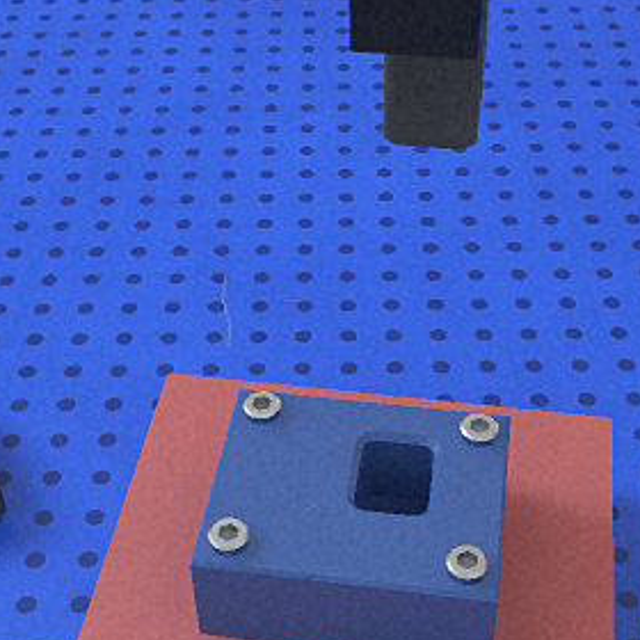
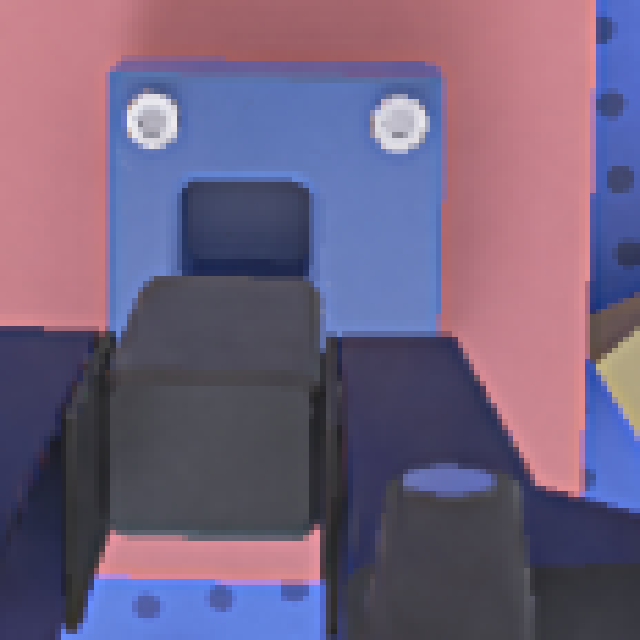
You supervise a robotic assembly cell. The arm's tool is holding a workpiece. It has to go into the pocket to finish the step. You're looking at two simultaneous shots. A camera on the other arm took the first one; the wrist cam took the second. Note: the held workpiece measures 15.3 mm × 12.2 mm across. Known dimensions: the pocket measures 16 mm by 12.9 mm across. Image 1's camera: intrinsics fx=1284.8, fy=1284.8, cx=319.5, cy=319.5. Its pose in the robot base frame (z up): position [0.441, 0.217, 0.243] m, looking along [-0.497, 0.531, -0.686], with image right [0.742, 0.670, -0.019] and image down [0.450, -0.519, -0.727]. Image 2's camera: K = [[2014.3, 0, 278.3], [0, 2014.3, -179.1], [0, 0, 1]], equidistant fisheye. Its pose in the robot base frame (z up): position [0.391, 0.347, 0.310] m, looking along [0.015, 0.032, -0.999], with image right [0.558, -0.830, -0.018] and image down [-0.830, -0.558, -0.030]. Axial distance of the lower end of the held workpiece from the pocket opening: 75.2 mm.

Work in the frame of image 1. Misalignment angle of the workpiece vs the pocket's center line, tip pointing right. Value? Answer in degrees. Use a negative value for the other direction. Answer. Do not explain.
0

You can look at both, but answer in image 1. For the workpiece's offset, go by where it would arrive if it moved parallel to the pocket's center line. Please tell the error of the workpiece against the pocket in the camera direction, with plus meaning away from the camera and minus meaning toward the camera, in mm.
-2 mm

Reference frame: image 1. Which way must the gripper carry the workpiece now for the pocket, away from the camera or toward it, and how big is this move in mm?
Away from the camera, 2 mm.

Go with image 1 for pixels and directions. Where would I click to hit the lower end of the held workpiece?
[433, 118]

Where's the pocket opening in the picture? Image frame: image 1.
[394, 472]

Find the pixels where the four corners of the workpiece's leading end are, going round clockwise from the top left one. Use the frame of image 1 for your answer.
[400, 87], [475, 93], [468, 150], [389, 144]

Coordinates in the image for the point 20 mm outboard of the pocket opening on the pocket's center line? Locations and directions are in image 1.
[397, 393]

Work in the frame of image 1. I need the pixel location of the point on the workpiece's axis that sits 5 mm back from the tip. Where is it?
[435, 86]

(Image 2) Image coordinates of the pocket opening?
[244, 233]

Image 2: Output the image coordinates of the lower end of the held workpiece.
[230, 345]

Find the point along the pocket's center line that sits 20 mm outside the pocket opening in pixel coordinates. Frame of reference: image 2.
[238, 264]

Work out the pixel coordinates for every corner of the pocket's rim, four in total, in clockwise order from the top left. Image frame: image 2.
[179, 179], [311, 182], [310, 287], [178, 284]

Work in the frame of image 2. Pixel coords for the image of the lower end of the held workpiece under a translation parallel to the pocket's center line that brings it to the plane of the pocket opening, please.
[256, 203]

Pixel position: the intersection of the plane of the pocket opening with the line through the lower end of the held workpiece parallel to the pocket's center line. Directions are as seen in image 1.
[415, 480]
